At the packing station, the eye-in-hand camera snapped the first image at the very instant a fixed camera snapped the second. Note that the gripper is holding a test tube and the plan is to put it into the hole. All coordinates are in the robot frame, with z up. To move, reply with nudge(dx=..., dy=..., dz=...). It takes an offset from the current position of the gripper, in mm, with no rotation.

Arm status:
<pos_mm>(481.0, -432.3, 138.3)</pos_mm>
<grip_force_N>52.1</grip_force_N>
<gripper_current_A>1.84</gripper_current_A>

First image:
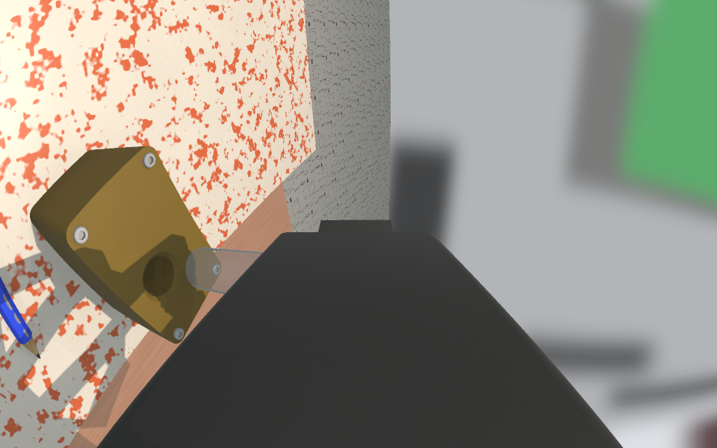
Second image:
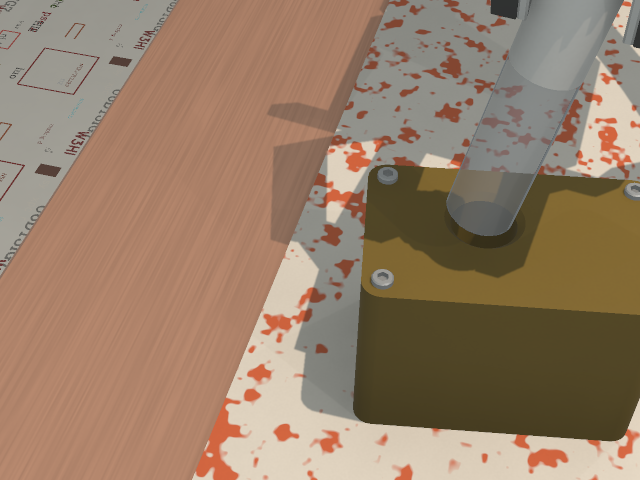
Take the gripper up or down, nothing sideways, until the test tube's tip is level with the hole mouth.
nudge(dx=0.0, dy=0.0, dz=-13.6)
